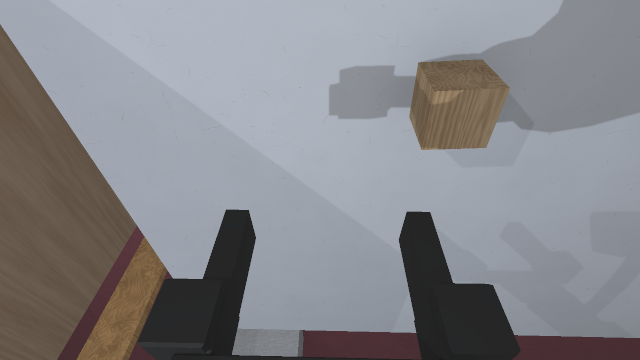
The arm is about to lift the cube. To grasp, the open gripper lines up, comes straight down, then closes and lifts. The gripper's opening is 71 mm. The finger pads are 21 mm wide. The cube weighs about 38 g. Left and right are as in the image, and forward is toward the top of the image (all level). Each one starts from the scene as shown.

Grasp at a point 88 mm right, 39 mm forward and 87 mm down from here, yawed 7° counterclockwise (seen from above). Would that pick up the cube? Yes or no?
Yes

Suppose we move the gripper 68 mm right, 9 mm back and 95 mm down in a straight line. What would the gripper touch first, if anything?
The cube

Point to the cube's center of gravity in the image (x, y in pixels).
[451, 104]

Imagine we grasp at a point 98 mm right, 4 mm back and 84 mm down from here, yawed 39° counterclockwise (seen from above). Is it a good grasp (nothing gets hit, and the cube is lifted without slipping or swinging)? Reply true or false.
false

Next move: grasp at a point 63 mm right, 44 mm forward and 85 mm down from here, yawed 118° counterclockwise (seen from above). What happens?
A finger hits the cube on the way in.

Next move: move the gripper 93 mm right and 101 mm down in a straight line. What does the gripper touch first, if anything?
The cube
